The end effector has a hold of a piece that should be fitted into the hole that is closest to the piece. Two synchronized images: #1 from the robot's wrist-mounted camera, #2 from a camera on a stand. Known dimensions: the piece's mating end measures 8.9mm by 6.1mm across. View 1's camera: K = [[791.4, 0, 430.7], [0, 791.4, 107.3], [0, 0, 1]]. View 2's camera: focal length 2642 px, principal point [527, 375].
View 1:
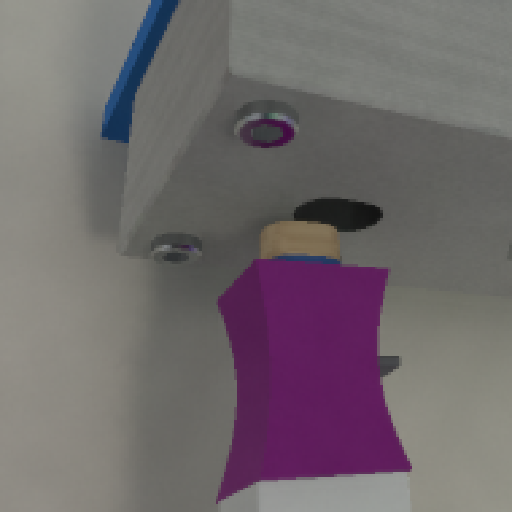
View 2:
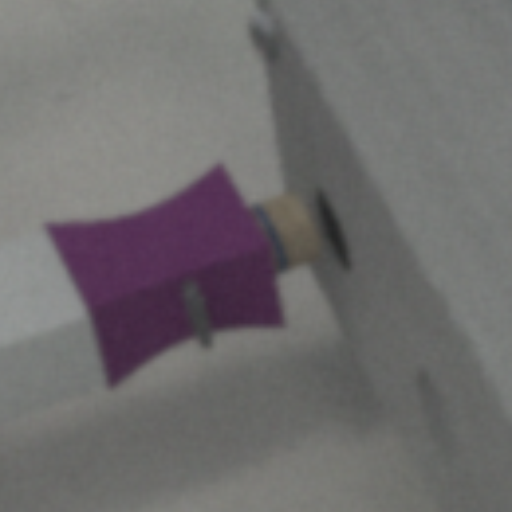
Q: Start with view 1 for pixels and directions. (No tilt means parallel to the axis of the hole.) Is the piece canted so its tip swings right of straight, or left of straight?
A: Left

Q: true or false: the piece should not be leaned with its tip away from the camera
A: false

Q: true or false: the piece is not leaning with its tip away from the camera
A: true

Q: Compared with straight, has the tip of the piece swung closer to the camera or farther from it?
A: closer

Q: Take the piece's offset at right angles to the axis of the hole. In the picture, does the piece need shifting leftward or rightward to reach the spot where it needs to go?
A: It needs shifting rightward.

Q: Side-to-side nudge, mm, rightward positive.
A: 4.5 mm
